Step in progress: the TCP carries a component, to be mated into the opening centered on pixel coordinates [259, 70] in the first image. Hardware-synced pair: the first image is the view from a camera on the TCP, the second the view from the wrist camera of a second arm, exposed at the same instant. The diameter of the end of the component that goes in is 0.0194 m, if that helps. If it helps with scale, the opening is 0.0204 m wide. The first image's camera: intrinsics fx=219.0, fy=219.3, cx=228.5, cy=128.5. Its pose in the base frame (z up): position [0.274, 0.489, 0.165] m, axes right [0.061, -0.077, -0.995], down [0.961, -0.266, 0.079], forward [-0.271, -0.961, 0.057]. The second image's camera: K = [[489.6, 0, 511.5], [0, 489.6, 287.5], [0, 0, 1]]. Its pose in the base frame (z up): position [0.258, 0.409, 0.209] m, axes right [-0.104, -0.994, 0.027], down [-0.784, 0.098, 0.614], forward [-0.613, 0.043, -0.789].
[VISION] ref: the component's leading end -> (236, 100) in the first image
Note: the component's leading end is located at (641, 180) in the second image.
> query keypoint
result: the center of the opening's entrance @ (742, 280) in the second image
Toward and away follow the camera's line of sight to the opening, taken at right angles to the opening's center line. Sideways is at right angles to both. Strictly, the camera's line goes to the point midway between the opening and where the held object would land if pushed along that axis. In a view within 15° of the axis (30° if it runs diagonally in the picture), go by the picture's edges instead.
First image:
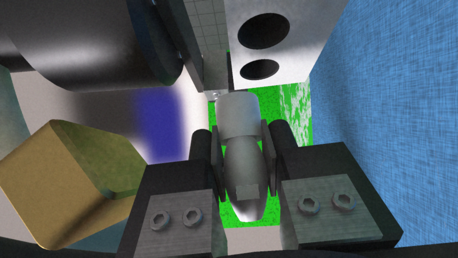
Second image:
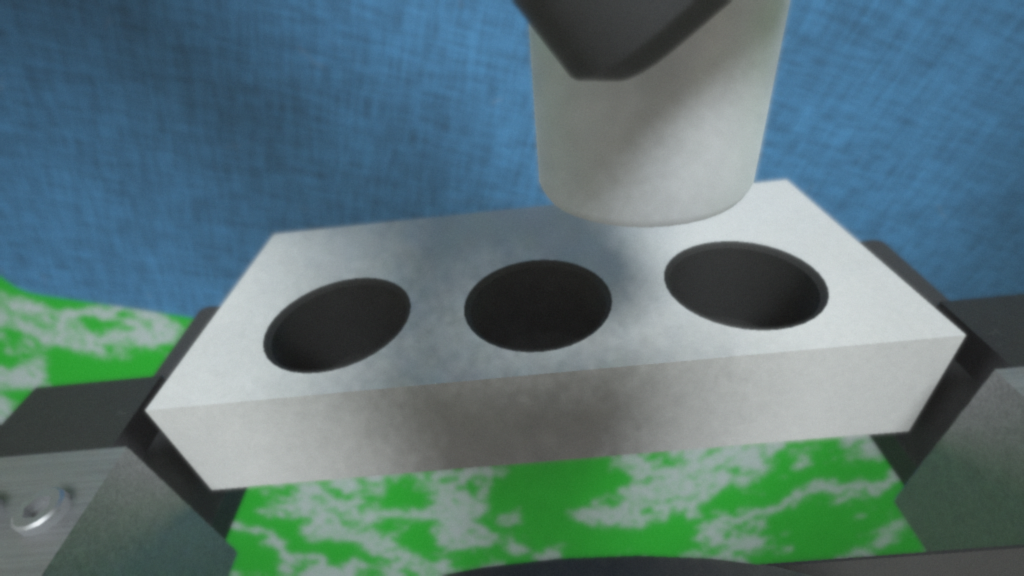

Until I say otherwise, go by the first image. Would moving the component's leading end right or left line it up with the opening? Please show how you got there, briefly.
Tip at (236, 100), opening at (259, 70)
Gap along the axis ≈ 24.4 mm
Pushed straight in, it lands at (231, 52)
Its miss has a component of 25.6 px left
Scale that way ≈ 1.95 px/mm
Offset = 25.6 / 1.95 = 13.1 mm
Answer: right
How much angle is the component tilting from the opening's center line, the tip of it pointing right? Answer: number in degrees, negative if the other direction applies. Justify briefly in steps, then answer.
Tip at (236, 100)
30 mm back along its center line: (244, 168)
If it were straight, that would be at (243, 168)
The difference has a component of 1.3 px right
At about 2.45 px/mm, that's 1.3 / 2.45 = 0.5 mm
Its back end leans asin(0.5 / 30) = 1° that way, so its tip points left
Answer: -1
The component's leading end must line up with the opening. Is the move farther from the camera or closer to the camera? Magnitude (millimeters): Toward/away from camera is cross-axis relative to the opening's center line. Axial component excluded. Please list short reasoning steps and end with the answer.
The first image: tip at (236, 100), opening at (259, 70)
The second image: tip at (641, 180), opening at (742, 280)
Let g be the gap along the axis, d the offset away from the first image's camera, and s the offset to the right in the first image
s ≈ -13.1 mm
In the first image it looks 10.8 mm out along the axis: 0.87 g + 0.49 d + 0.03 s = 10.8
In the second image it looks -10.4 mm across the axis (right is positive): 0.85 d - 0.53 s = -10.4
Solving: g = 24.4 mm, d = -20.4 mm
Answer: 20.4 mm farther
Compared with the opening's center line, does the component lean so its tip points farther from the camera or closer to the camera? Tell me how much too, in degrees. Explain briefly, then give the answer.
If it were straight, the component would be seen about 67° from end-on
It's seen about 67° from end-on
Its back end leans 67 - 67 = 0°
Answer: 0°
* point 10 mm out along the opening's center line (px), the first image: (261, 86)
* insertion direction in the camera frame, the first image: [-0.09, -0.96, 0.27]
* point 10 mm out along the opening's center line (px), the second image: (755, 220)
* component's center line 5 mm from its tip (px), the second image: (644, 128)
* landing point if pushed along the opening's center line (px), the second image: (631, 362)
